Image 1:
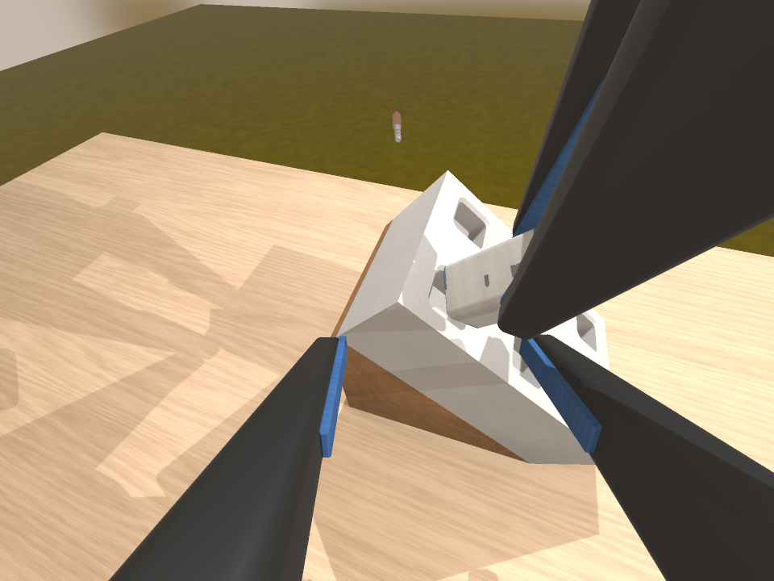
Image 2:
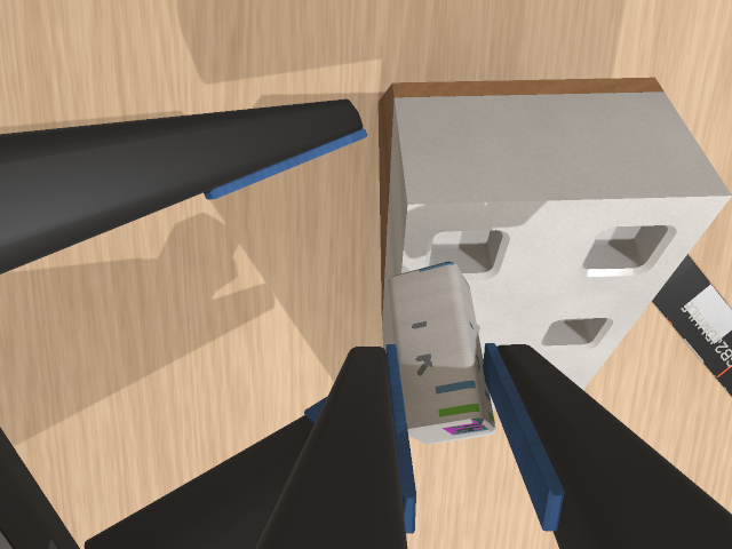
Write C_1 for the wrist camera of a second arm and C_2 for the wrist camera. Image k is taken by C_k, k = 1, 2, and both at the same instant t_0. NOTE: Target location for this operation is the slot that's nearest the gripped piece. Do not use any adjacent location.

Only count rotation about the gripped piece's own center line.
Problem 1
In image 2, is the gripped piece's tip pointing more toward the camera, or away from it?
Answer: Away
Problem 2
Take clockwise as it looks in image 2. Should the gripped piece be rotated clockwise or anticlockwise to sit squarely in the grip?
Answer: Clockwise
